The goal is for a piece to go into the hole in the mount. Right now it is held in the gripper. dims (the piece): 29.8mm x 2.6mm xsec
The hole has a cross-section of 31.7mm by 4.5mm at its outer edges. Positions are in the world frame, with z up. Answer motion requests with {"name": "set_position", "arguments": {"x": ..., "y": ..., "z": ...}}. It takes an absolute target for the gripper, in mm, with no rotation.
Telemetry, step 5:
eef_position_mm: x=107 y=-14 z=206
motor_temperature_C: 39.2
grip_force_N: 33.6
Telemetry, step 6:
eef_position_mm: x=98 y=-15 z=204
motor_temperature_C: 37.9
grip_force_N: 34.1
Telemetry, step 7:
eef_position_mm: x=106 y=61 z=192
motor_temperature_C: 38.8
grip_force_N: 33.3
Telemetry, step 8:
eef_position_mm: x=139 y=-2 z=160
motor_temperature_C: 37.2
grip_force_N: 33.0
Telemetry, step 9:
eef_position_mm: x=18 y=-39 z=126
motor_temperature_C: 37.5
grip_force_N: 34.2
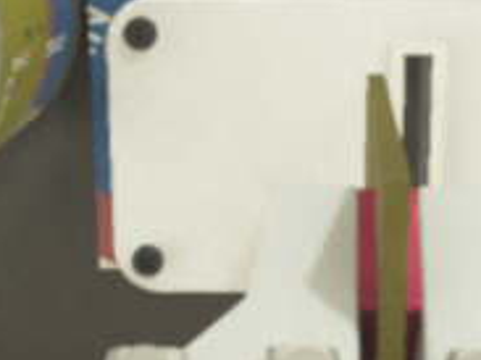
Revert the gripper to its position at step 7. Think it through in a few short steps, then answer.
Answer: Now at x=18 y=-39 z=126
Move by x=88 y=100 z=66
x: 18 + 88 = 106
y: -39 + 100 = 61
z: 126 + 66 = 192
Answer: {"name": "set_position", "arguments": {"x": 106, "y": 61, "z": 192}}
